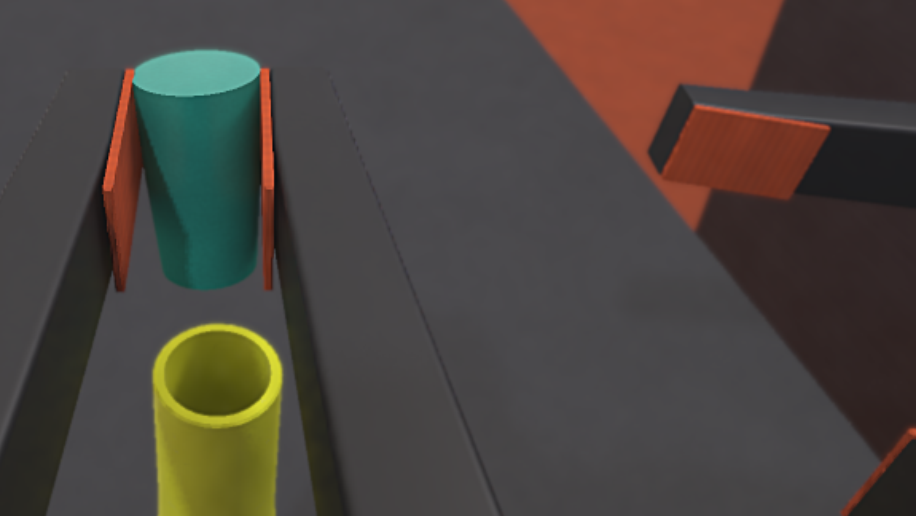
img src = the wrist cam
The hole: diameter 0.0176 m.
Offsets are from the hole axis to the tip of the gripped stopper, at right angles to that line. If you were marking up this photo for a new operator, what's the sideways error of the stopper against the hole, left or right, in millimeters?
Left, 1.3 mm
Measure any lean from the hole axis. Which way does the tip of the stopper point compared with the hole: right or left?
Right
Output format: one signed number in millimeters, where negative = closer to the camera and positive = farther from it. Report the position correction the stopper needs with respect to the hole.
-0.9
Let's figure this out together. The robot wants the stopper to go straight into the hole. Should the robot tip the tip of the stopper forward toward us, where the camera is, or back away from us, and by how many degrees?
Back away from us, 11 degrees.
